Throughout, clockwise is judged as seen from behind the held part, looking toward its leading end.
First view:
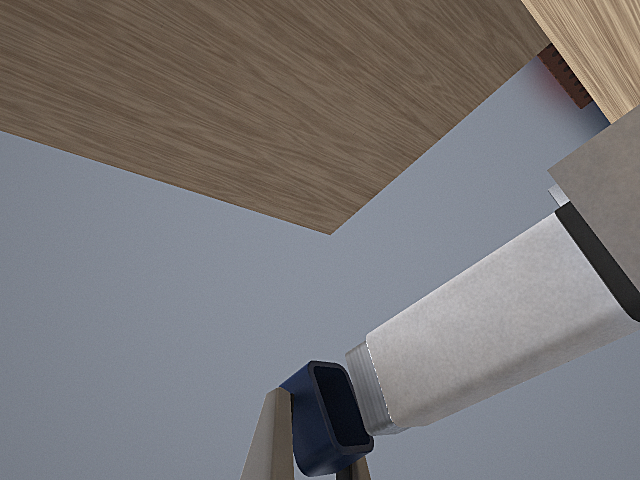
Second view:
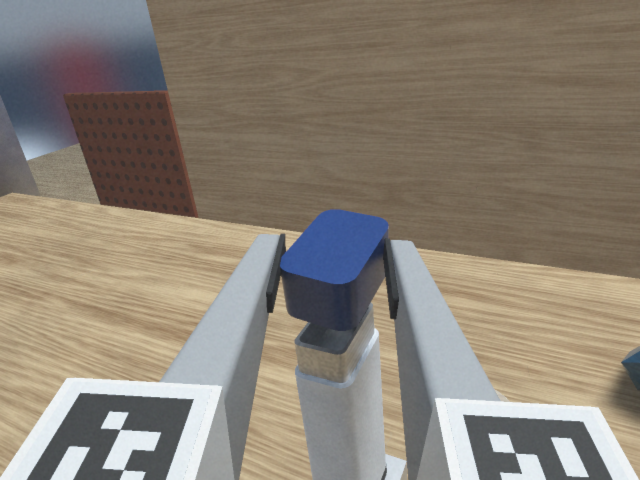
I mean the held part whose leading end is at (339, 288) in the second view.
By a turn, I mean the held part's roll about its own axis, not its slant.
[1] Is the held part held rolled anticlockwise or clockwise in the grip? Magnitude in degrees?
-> Clockwise, 23 degrees
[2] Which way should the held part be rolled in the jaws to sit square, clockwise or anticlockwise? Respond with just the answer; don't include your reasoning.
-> Anticlockwise
